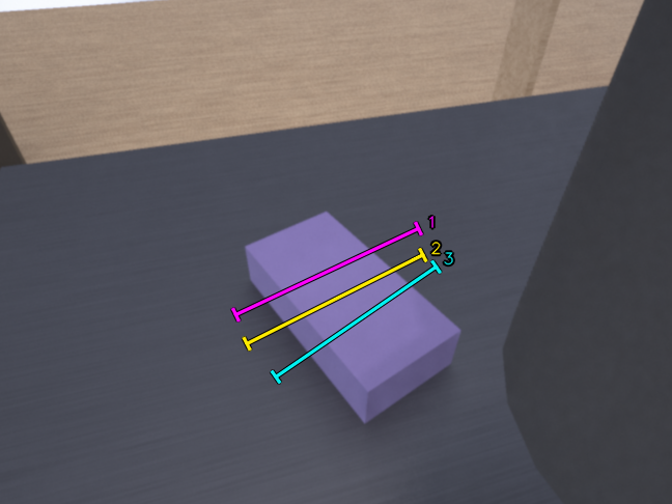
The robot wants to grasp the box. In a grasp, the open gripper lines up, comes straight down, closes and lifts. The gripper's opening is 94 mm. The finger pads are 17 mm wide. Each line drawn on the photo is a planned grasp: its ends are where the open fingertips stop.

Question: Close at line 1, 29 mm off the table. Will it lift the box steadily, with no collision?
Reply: No
